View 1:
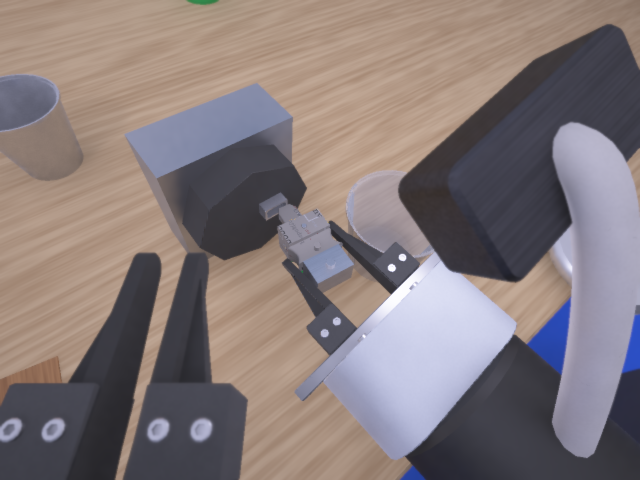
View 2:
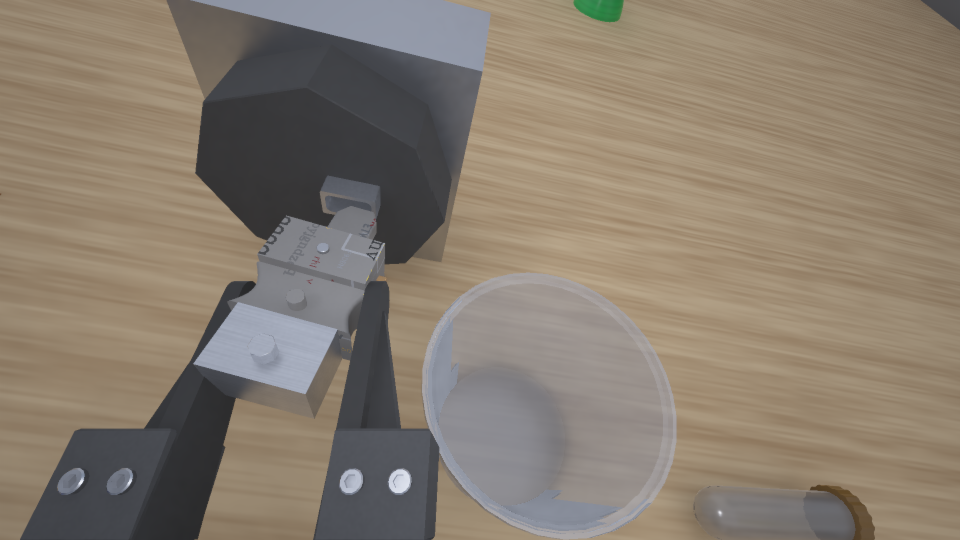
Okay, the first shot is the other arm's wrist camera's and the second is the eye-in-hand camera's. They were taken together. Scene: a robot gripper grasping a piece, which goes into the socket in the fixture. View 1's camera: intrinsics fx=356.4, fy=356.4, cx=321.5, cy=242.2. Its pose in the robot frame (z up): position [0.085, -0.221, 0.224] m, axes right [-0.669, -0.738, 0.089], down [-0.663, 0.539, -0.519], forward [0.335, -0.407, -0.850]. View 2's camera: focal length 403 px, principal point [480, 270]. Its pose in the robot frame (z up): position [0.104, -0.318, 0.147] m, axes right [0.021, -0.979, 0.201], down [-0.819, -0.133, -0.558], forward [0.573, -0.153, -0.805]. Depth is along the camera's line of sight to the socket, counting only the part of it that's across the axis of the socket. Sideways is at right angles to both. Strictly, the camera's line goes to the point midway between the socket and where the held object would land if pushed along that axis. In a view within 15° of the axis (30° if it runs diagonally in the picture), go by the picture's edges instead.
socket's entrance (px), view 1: [276, 210]

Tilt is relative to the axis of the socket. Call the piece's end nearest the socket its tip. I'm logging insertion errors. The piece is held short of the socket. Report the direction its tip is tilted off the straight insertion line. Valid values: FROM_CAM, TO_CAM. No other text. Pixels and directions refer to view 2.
FROM_CAM
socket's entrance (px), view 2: [348, 207]
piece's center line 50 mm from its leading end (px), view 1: [329, 272]
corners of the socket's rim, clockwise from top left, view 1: [267, 211], [285, 201], [285, 208], [267, 218]
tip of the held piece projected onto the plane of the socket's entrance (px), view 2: [363, 209]
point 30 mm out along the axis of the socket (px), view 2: [316, 294]
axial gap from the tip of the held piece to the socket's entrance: 1.4 mm
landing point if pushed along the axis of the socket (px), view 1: [282, 206]
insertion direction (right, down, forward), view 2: [0.08, -0.81, 0.58]
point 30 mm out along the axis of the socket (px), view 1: [308, 245]
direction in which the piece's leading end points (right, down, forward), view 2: [0.19, -0.74, 0.64]

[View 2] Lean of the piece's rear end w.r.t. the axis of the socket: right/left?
left

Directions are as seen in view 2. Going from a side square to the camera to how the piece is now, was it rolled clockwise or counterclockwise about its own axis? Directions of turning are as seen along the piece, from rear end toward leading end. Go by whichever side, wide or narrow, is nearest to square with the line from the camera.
counterclockwise
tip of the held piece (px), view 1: [284, 207]

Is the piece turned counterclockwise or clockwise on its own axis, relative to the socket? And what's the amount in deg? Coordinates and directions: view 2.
counterclockwise, 1°
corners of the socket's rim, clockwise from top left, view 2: [324, 194], [371, 203], [371, 219], [326, 210]

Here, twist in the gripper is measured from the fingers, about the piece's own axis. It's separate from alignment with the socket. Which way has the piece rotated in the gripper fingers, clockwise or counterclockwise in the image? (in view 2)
Clockwise

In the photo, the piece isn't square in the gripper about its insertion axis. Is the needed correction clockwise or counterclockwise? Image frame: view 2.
Counterclockwise
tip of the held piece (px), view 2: [362, 213]
